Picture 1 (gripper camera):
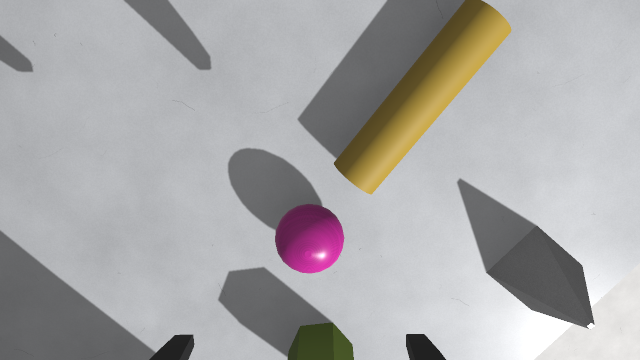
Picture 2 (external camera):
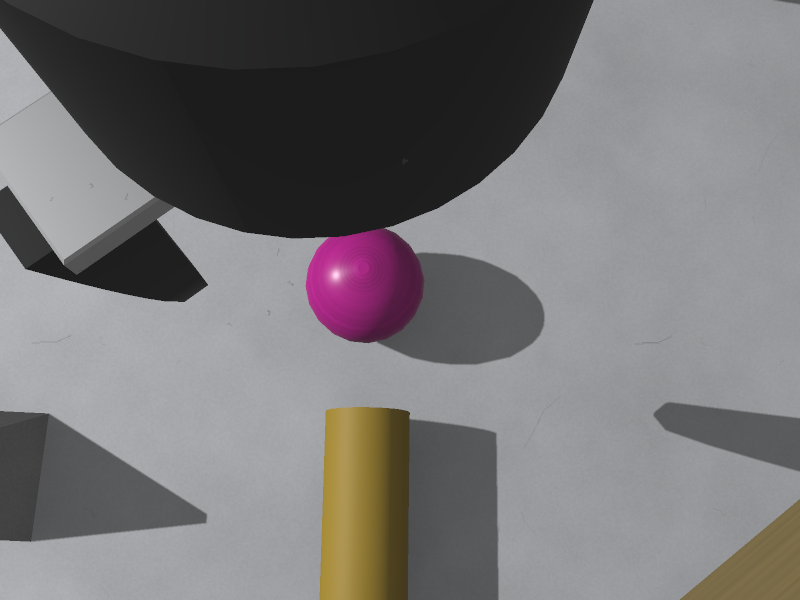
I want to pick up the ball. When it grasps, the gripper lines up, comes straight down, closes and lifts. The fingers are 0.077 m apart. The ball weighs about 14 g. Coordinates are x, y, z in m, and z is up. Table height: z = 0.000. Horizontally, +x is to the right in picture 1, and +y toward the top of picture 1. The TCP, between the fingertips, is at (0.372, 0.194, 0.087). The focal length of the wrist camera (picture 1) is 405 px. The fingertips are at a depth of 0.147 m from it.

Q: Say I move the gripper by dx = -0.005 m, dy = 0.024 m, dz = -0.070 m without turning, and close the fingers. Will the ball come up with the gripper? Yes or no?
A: No

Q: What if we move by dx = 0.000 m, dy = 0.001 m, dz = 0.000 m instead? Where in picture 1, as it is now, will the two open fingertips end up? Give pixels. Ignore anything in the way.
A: (193, 336) and (406, 335)

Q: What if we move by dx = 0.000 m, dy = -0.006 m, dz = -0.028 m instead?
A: (214, 307) and (392, 307)
